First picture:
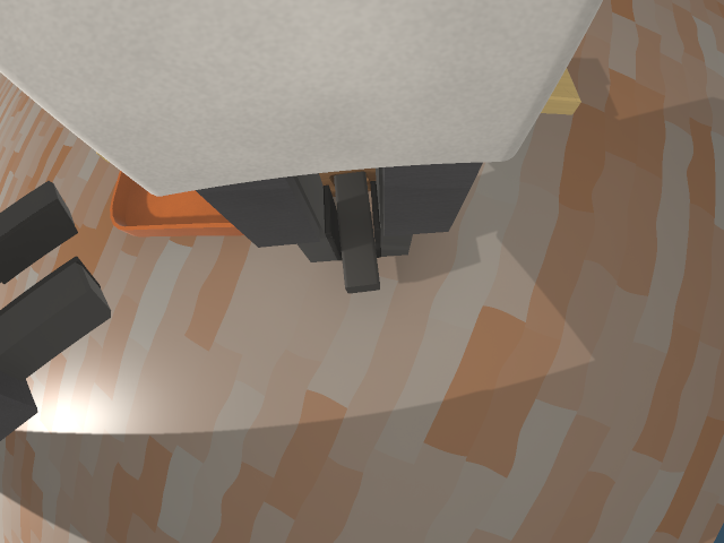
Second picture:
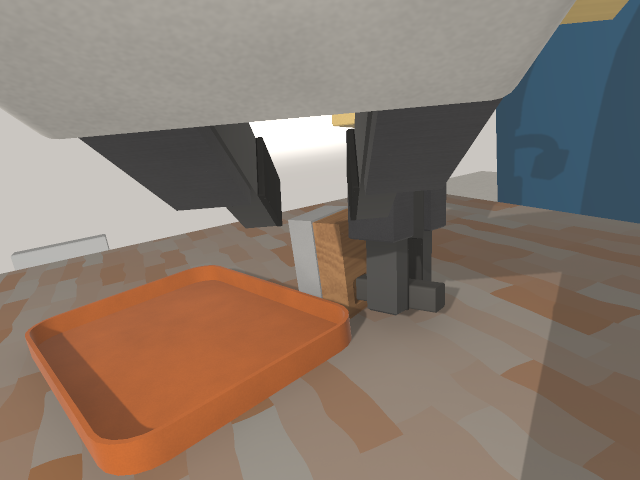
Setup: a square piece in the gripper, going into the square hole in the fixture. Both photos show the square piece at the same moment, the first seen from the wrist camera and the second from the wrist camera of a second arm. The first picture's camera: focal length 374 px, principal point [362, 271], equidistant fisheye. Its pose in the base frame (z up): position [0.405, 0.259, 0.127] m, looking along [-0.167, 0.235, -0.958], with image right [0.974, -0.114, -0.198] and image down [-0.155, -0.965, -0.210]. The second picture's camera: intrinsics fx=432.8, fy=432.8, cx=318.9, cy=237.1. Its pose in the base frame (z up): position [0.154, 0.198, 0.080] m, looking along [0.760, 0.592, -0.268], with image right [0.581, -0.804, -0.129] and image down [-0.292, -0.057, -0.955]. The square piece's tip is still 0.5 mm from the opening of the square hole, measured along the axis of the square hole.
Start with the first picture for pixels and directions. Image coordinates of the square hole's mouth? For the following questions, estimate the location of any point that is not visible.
[350, 180]
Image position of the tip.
[350, 180]
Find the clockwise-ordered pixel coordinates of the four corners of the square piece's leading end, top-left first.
[333, 175], [365, 171], [366, 185], [337, 189]
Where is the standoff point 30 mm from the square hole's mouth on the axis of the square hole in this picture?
[354, 239]
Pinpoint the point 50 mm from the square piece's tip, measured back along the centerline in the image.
[362, 282]
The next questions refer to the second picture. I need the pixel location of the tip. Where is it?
[362, 286]
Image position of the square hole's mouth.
[361, 288]
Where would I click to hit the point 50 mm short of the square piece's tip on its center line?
[435, 296]
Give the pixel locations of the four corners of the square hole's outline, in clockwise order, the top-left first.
[352, 281], [367, 272], [369, 295], [355, 305]
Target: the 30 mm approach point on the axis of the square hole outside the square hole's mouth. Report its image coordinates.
[402, 295]
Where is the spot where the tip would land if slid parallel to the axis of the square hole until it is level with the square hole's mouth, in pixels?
[361, 286]
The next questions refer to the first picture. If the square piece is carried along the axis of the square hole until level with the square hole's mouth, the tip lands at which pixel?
[350, 179]
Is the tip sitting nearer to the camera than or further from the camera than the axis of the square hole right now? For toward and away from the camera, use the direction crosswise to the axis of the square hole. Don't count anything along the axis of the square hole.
Nearer
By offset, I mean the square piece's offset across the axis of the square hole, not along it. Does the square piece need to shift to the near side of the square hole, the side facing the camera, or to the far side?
far
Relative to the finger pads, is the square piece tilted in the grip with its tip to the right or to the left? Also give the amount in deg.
Left, 2.6 deg
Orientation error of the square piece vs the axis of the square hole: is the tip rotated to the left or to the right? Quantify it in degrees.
Left, 2.6 deg
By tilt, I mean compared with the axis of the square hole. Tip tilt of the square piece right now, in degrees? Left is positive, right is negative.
+2.6°
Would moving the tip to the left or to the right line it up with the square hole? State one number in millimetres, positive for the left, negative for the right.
0
